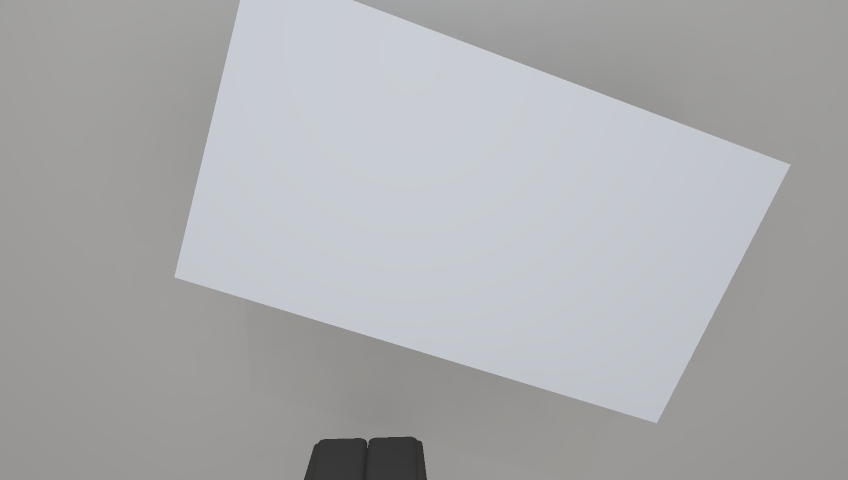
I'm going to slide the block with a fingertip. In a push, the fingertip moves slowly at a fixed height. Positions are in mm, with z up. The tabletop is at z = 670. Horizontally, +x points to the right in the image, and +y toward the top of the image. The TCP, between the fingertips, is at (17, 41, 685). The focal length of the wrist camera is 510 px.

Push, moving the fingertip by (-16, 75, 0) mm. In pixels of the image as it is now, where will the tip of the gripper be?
(267, 93)

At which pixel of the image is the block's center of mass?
(467, 202)

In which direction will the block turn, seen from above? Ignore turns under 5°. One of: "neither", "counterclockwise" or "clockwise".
clockwise
